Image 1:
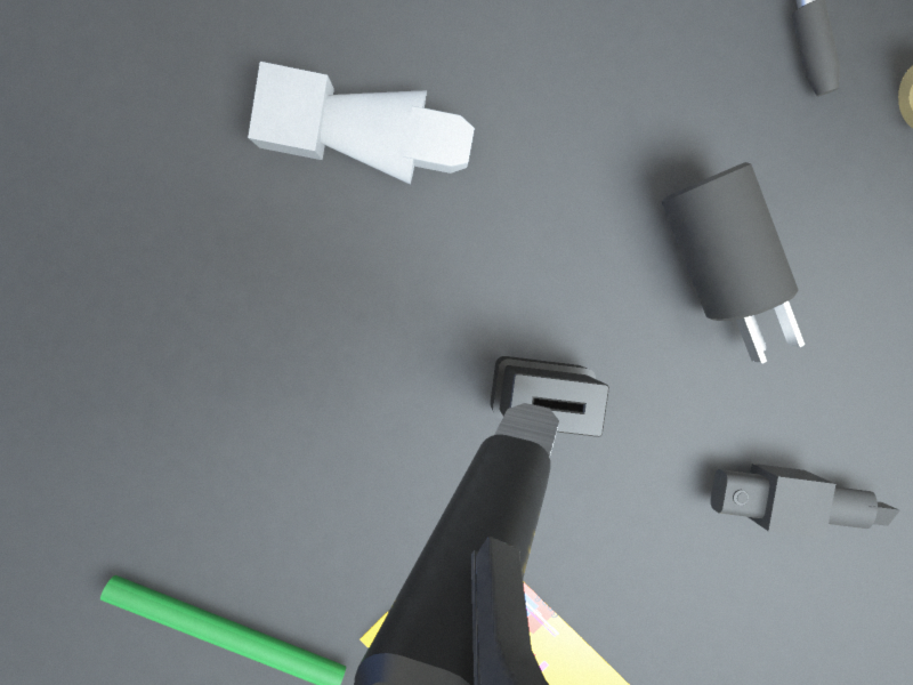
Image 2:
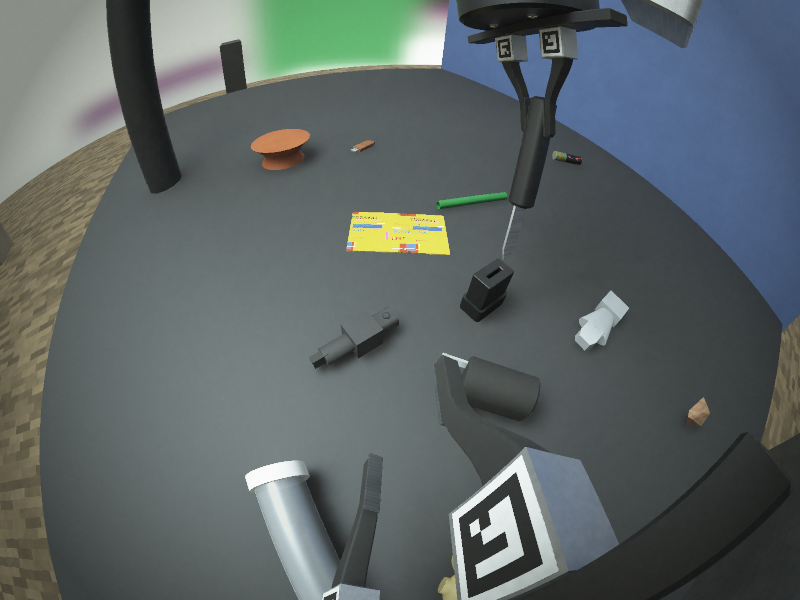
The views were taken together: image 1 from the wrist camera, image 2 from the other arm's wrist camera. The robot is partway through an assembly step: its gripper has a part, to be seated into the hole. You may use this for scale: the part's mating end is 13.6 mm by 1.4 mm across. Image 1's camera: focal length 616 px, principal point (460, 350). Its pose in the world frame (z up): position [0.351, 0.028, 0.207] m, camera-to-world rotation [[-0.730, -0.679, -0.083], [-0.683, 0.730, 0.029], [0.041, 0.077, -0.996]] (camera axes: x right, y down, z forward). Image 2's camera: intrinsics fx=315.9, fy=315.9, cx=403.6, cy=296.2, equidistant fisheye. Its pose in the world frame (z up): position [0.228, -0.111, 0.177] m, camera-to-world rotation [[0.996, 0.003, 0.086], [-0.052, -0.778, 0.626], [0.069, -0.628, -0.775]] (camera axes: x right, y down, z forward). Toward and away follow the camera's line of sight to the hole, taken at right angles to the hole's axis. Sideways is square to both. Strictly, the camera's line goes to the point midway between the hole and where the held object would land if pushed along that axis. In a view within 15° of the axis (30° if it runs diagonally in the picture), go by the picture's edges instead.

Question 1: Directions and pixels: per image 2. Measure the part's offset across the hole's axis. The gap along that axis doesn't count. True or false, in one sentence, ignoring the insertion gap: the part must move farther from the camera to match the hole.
False, it must not move farther from the camera.
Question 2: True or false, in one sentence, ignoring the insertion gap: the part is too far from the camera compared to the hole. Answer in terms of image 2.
True, it is too far from the camera.
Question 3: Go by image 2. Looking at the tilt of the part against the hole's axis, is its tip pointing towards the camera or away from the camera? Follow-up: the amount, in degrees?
19.3° towards
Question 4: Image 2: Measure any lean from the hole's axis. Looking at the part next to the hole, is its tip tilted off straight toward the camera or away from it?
Its tip is tilted off toward the camera.
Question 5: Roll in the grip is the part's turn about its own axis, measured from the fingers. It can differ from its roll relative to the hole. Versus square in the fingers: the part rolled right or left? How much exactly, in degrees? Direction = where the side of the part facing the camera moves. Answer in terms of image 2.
19.7° right
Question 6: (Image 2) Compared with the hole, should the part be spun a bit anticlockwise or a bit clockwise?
anticlockwise
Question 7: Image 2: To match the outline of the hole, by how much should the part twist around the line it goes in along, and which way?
Anticlockwise, 2.1°.
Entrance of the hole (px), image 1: (558, 405)
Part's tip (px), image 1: (536, 406)
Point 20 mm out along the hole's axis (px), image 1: (574, 418)
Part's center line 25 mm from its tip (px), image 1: (522, 443)
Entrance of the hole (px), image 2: (494, 272)
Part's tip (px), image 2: (505, 258)
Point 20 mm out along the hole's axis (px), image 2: (503, 250)
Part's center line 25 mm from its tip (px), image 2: (515, 223)
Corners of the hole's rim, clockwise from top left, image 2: (486, 276), (499, 267), (502, 269), (489, 278)
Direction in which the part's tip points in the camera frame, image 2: [-0.14, 0.85, 0.52]
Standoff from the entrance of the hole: 8.9 mm
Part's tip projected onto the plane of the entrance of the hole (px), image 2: (501, 268)
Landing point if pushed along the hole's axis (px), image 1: (531, 401)
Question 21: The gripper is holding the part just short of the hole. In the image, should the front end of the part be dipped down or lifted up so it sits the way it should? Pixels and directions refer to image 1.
down
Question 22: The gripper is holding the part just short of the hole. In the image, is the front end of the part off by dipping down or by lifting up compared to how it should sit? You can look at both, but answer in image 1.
up
